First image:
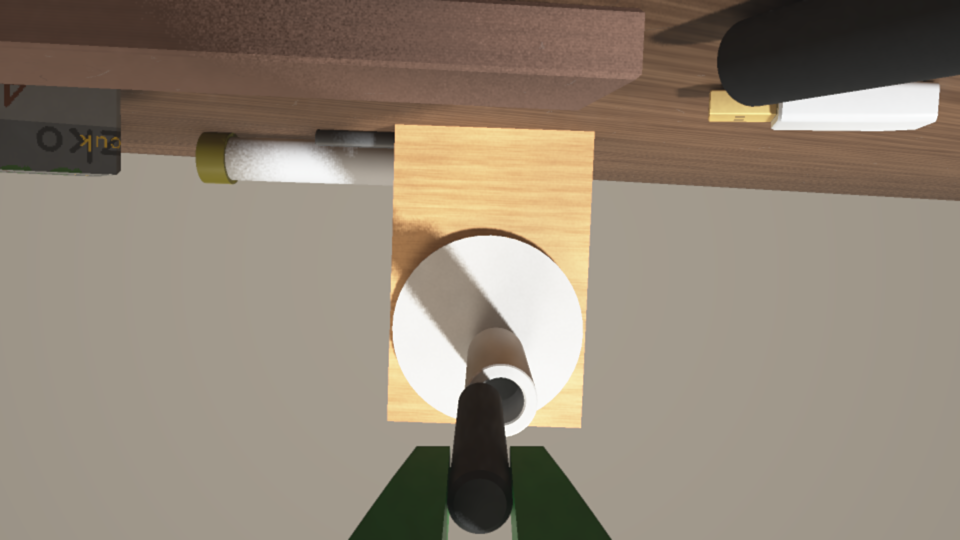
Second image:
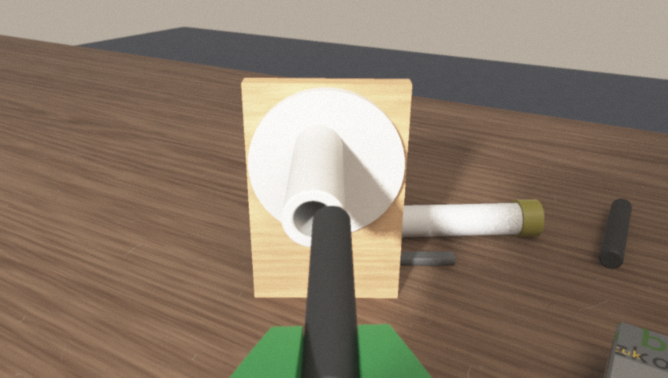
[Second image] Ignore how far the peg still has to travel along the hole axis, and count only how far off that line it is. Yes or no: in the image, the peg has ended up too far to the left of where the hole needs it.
No

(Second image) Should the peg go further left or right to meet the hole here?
left

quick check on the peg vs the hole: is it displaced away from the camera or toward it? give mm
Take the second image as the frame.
toward the camera, 0.6 mm

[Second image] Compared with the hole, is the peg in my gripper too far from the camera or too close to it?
It's too close to the camera.

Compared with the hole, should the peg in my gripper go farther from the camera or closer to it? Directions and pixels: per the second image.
It should go farther from the camera.
